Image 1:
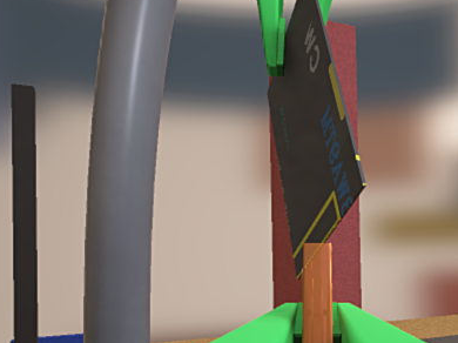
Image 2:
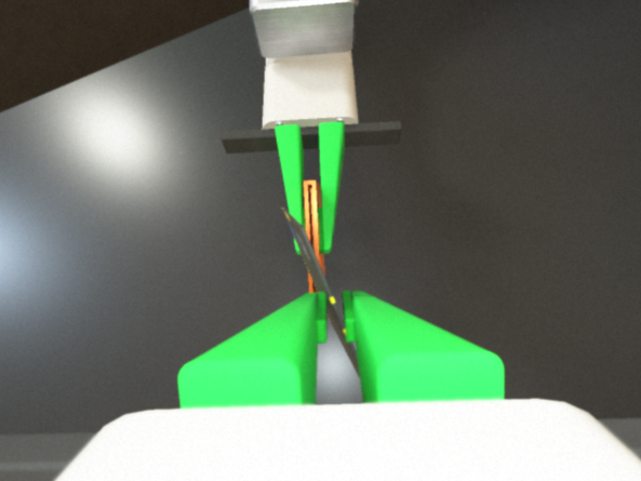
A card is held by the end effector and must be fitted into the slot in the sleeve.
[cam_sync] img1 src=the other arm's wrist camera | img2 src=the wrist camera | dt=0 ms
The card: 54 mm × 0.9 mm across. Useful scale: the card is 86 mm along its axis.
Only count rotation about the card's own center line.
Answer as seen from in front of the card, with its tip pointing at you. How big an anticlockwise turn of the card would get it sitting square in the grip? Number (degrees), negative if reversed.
19.6

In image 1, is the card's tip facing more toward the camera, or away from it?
toward

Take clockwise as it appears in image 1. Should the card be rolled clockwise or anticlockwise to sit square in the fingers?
anticlockwise

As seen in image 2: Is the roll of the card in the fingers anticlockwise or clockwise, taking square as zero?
anticlockwise
